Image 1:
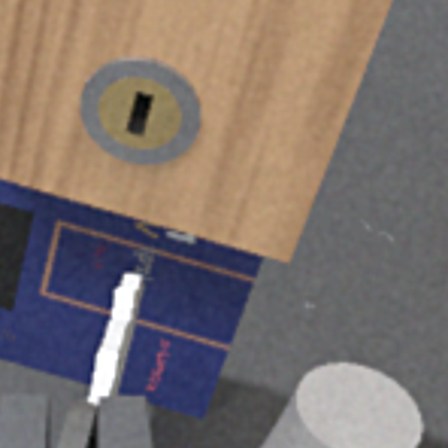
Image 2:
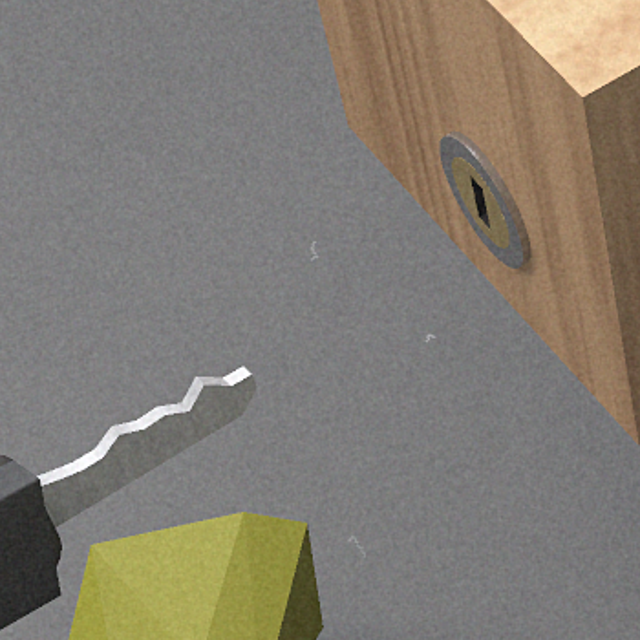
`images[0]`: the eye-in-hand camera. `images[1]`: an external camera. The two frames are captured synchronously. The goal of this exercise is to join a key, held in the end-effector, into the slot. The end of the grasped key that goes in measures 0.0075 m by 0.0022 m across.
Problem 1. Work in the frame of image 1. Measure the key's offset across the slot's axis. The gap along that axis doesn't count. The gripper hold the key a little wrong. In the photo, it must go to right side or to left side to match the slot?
Left side
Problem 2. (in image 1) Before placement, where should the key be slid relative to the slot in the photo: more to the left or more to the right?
It should be slid more to the left.
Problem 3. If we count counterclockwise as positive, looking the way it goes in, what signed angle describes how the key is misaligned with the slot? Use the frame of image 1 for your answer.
12°
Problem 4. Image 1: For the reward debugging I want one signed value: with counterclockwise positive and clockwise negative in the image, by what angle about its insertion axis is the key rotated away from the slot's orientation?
12°
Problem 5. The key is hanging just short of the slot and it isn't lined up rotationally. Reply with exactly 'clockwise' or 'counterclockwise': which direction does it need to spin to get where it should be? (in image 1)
clockwise
